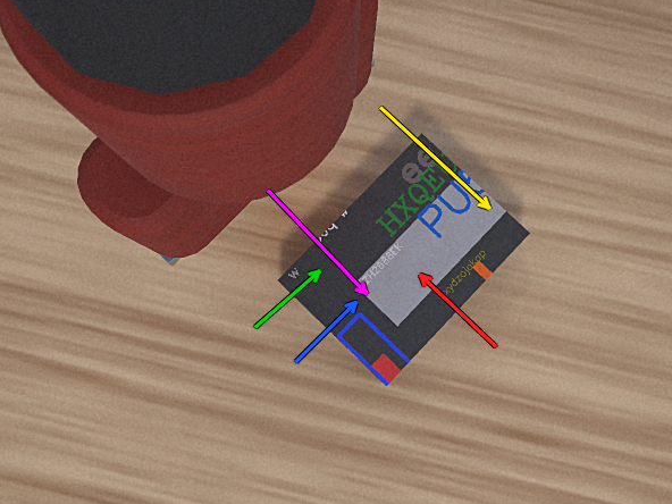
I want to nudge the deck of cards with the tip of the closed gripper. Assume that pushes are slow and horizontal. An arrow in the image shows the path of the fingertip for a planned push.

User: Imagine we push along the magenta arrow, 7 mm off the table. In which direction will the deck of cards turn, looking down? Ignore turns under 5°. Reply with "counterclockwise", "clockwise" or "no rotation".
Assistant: counterclockwise
